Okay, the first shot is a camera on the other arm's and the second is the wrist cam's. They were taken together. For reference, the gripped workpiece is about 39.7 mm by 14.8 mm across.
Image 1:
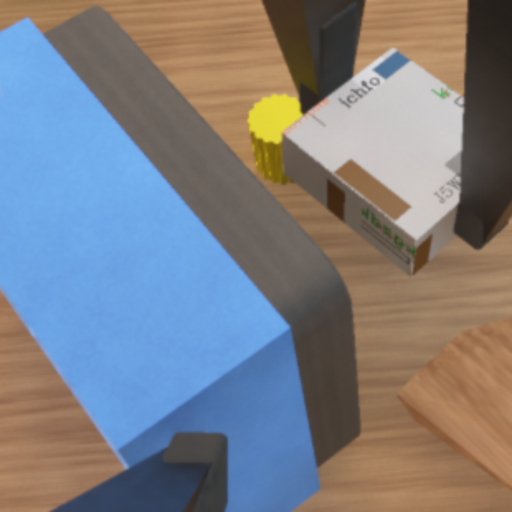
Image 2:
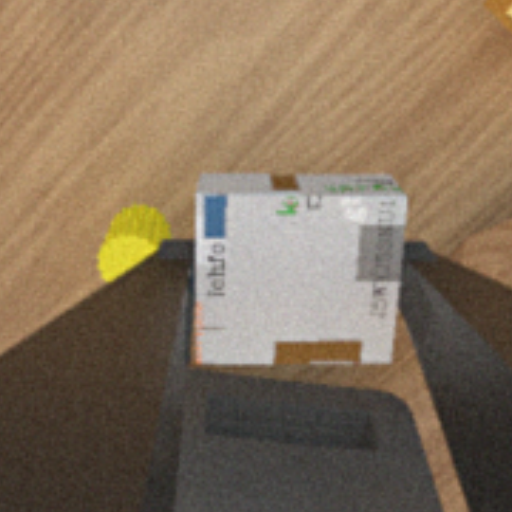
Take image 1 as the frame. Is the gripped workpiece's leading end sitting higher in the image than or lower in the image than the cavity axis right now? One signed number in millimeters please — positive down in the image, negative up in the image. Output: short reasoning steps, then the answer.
Leading end at (345, 204), cavity at (267, 302)
Gap along the axis ≈ 25.7 mm
Pushed straight in, it lands at (249, 270)
Its miss has a component of 36.4 px up in the image
Scale that way ≈ 4.74 px/mm
Offset = 36.4 / 4.74 = 7.7 mm
Answer: -7.7

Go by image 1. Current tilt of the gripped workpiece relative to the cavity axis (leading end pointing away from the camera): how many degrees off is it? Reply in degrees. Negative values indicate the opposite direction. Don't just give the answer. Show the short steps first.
Leading end at (345, 204)
30 mm back along its center line: (436, 129)
If it were straight, that would be at (450, 133)
The difference has a component of 7.2 px away from the camera
At about 1.83 px/mm, that's 7.2 / 1.83 = 3.9 mm
Its back end leans asin(3.9 / 30) = 7° that way, so its leading end points towards the camera
Answer: -7

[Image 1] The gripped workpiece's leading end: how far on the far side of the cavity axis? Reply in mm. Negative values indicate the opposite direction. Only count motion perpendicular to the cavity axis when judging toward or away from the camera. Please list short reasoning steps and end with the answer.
Image 1: leading end at (345, 204), cavity at (267, 302)
Image 2: leading end at (291, 347), cavity at (291, 422)
Let g be the gap along the axis, d the offset away from image 1's camera, and s the offset downward in image 1
s ≈ -7.7 mm
In image 1 it looks 25.8 mm out along the axis: 0.98 g - 0.2 d = 25.8
In image 2 it looks 15.8 mm out along the axis: 0.79 g + 0.48 d + 0.39 s = 15.8
Solving: g = 25.7 mm, d = -3.1 mm
Answer: -3.1

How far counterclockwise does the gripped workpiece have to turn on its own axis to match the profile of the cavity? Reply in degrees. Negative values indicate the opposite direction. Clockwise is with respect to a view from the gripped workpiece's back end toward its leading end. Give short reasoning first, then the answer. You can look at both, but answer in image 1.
Across its leading end, its midline runs from (281, 153) to (413, 259)
Matched to the cavity, that would run from (281, 153) to (413, 259)
So it's rolled about 0°
Answer: 0

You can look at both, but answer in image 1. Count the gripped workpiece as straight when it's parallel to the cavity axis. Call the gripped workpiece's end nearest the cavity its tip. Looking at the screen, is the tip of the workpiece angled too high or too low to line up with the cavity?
Too low

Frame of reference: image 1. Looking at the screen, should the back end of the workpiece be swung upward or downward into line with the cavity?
downward

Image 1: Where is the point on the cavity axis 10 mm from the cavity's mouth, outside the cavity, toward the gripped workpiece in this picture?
(304, 275)

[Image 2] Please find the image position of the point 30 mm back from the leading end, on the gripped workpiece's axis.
(298, 214)

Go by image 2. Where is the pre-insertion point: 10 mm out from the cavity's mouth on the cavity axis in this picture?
(299, 390)

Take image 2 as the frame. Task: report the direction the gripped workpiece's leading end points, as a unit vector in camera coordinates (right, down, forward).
[-0.02, 0.98, 0.18]

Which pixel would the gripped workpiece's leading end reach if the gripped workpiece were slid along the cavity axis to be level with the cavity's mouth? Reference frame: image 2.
(269, 437)

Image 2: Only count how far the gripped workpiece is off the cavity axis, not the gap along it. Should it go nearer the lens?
No

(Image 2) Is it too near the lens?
Yes
